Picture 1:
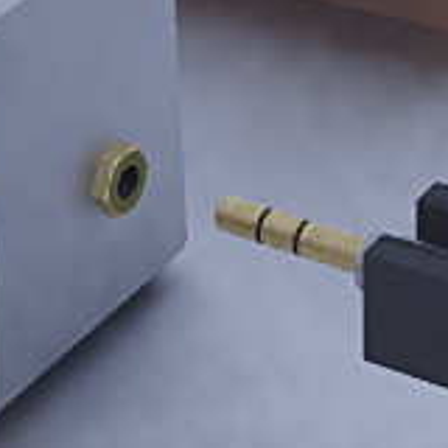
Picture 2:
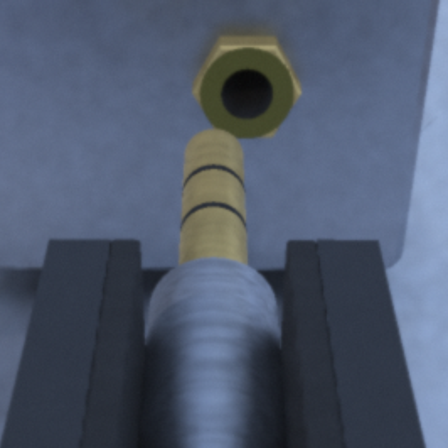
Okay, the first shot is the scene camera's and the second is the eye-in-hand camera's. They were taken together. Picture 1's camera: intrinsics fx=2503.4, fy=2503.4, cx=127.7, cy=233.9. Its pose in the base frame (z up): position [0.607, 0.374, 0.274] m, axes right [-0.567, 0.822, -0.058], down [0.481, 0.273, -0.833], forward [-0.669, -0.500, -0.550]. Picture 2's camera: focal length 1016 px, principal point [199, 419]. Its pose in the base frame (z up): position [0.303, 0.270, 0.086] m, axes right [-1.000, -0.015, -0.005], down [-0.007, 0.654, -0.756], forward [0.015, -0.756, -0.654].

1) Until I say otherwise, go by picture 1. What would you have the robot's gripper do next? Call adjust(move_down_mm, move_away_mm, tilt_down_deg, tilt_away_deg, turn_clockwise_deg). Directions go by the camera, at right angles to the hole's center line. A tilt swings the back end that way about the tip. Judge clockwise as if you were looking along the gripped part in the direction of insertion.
adjust(0.0, 5.3, 0, 0, 0)
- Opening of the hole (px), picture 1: [128, 182]
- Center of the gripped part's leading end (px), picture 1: [221, 212]
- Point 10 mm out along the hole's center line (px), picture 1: [173, 197]
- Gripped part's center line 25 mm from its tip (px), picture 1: [345, 251]
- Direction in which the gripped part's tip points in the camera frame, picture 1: [-0.82, -0.27, 0.50]
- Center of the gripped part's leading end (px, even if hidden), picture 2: [213, 152]
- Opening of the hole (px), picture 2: [247, 94]
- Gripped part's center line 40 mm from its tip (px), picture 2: [212, 385]
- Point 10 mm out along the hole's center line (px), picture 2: [248, 128]
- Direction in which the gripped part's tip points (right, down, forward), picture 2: [0.01, -0.66, 0.76]
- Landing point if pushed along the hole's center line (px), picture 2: [214, 68]
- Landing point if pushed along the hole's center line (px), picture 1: [113, 177]
